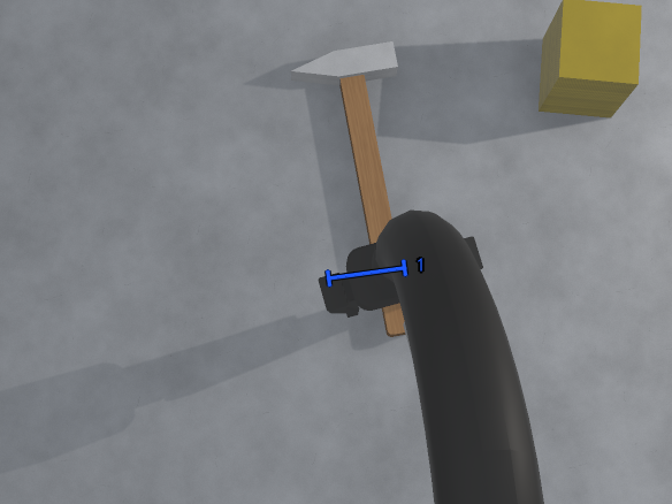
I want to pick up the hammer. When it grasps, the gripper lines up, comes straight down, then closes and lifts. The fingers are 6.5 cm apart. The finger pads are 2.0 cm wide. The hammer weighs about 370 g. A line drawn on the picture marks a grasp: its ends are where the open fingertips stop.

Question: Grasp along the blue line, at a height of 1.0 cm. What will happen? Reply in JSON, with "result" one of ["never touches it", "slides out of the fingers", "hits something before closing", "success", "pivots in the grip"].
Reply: {"result": "pivots in the grip"}
